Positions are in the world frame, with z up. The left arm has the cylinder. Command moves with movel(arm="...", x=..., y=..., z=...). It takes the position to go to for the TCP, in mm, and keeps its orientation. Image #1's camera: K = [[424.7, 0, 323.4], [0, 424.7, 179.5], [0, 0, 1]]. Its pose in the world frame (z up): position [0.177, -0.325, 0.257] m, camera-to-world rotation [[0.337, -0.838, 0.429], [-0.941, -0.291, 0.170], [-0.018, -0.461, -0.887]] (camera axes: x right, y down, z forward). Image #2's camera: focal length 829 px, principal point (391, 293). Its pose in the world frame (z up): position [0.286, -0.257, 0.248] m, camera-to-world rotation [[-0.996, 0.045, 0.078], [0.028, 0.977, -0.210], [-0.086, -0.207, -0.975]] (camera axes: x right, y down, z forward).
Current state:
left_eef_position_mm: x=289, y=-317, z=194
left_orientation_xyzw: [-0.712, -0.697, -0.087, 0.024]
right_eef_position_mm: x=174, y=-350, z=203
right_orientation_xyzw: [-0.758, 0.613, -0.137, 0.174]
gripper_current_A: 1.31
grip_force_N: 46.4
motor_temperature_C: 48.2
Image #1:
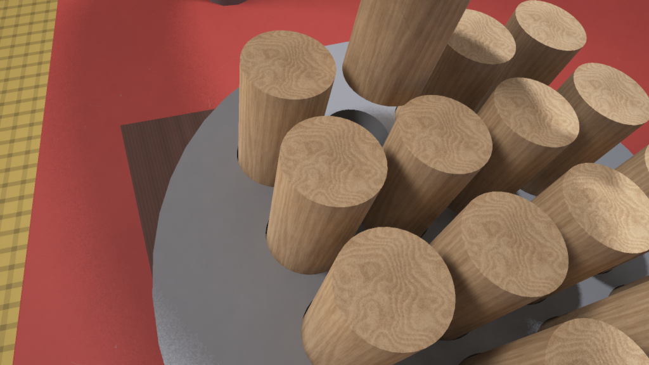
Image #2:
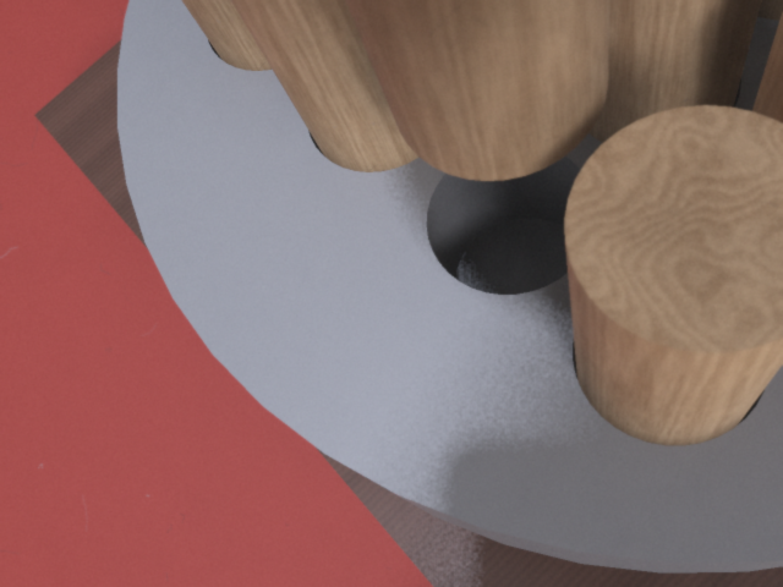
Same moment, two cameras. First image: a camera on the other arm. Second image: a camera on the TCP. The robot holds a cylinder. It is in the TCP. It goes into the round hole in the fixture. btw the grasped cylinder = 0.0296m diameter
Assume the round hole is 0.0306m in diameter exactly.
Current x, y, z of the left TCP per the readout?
x=289, y=-317, z=194

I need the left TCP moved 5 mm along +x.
movel(arm="left", x=294, y=-317, z=194)

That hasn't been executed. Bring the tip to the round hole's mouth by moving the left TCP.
movel(arm="left", x=286, y=-310, z=156)
